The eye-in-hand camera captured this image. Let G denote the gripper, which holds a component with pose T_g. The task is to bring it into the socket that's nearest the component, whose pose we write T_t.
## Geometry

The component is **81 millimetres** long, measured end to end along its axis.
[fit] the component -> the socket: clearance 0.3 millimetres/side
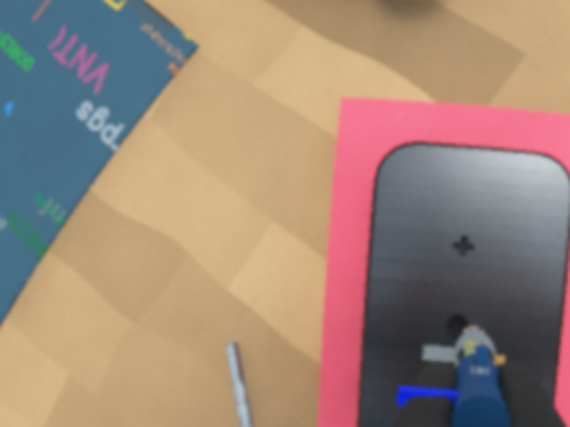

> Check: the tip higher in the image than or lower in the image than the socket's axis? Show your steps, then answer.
Tip at [473, 335], socket at [457, 326]
Gap along the axis ≈ 0.2 mm
Pushed straight in, it lands at [473, 335]
Its miss has a component of 9.4 px toward the bottom of the picture
Scale that way ≈ 4.39 px/mm
Offset = 9.4 / 4.39 = 2.1 mm
Answer: Lower

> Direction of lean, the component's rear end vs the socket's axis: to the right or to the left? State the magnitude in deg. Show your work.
Tip at [473, 335]
50 mm back along its center line: [476, 375]
If it were straight, that would be at [474, 373]
The difference has a component of 2.3 px to the right
At about 6.31 px/mm, that's 2.3 / 6.31 = 0.4 mm
Its rear end leans asin(0.4 / 50) = 0° that way
Answer: 0 deg

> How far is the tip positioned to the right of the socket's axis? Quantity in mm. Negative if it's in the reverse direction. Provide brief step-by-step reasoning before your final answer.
Tip at [473, 335], socket at [457, 326]
Gap along the axis ≈ 0.2 mm
Pushed straight in, it lands at [473, 335]
Its miss has a component of 15.9 px to the right
Scale that way ≈ 4.42 px/mm
Offset = 15.9 / 4.42 = 3.6 mm
Answer: 3.6

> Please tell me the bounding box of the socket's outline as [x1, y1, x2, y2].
[445, 314, 468, 337]

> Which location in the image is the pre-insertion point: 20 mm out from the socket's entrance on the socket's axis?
[455, 337]
